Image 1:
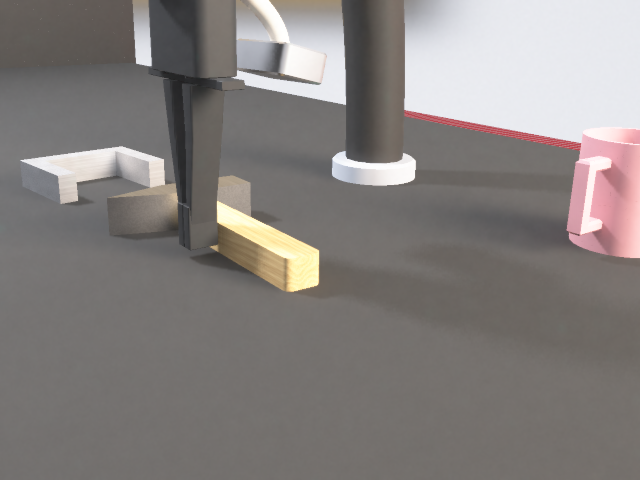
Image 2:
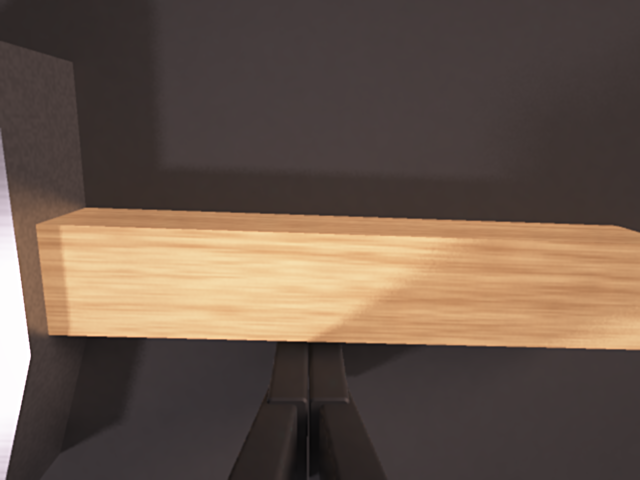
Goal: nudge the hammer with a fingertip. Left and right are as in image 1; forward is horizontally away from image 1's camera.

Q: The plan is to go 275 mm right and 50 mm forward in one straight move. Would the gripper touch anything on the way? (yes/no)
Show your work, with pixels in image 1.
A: Path of the gripper's tip: [198, 244] to [549, 231]
Height above the table: 9 mm to 9 mm
After 6 mm, a finger hits the hammer at [224, 225].
Answer: yes
